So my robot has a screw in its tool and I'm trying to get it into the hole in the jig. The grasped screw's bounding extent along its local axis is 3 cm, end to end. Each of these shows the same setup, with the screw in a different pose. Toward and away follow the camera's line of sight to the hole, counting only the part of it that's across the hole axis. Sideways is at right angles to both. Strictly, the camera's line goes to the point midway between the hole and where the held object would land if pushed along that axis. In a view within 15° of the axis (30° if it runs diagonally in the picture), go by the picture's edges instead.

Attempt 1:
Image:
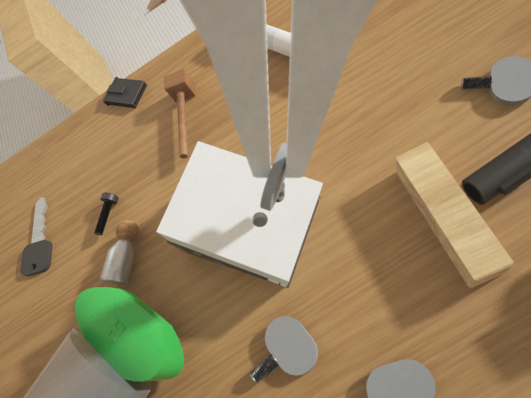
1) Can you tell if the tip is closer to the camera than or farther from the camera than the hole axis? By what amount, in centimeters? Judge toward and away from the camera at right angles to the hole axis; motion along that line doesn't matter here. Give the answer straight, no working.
Farther, 0.66 cm
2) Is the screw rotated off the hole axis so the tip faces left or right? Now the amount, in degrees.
0 degrees

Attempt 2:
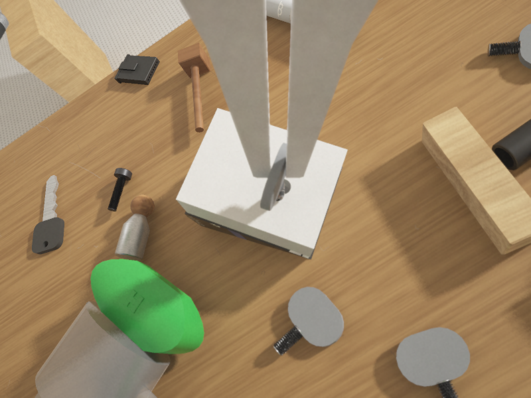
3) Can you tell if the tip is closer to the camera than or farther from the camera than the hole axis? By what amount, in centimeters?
Closer, 0.41 cm
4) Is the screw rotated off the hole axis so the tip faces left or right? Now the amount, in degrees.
0 degrees

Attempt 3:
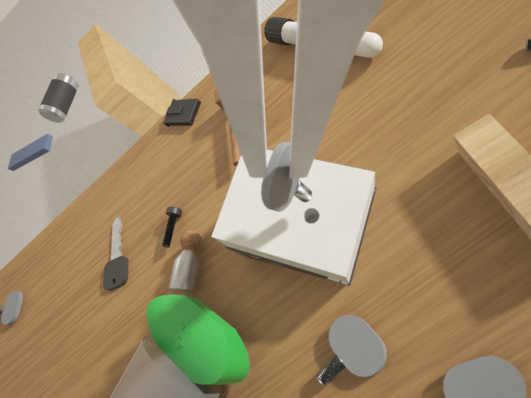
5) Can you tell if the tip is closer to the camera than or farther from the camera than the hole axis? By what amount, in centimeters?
Farther, 0.54 cm
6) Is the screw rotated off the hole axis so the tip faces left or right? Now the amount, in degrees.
Right, 13 degrees
